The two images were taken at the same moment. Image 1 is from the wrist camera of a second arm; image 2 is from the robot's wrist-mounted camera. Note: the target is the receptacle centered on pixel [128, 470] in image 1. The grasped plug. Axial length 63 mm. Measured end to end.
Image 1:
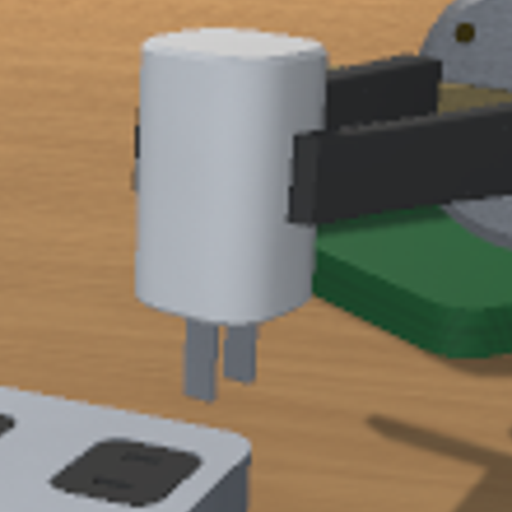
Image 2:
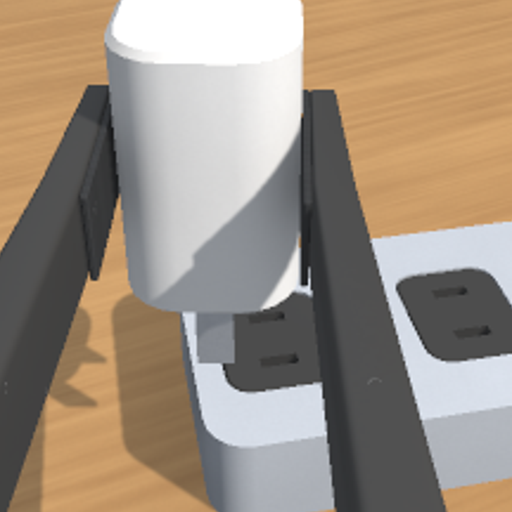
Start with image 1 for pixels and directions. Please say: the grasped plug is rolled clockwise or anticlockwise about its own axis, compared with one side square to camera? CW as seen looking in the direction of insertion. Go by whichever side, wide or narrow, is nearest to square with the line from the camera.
Clockwise
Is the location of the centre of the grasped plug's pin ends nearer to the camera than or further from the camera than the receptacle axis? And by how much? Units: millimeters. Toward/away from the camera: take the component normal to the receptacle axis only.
7 mm further
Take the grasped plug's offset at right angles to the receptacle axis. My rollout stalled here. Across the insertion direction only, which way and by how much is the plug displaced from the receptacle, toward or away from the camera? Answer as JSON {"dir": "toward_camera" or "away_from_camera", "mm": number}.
{"dir": "away_from_camera", "mm": 7}
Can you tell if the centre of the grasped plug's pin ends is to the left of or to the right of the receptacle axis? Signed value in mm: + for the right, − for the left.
16
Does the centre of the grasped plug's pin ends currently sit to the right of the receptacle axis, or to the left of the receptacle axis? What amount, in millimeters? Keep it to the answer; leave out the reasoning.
16 mm right
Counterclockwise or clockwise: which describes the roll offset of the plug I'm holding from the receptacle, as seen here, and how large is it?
Clockwise, 13°.
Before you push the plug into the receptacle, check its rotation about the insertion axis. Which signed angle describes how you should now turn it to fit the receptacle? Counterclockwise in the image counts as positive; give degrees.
+13°
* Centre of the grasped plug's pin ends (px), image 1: [219, 389]
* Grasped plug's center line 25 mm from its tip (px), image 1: [225, 259]
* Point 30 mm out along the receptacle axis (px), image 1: [131, 317]
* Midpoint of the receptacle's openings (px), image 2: [272, 338]
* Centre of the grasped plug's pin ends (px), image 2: [218, 336]
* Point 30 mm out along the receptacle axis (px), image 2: [272, 216]
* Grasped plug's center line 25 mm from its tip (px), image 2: [214, 224]
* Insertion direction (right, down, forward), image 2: [0.00, 0.86, 0.52]
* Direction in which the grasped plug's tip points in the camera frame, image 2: [0.00, 0.85, 0.53]
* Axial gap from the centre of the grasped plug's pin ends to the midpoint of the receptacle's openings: 14 mm
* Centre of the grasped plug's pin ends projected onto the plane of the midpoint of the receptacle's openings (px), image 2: [221, 393]
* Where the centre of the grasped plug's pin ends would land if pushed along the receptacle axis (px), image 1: [216, 459]
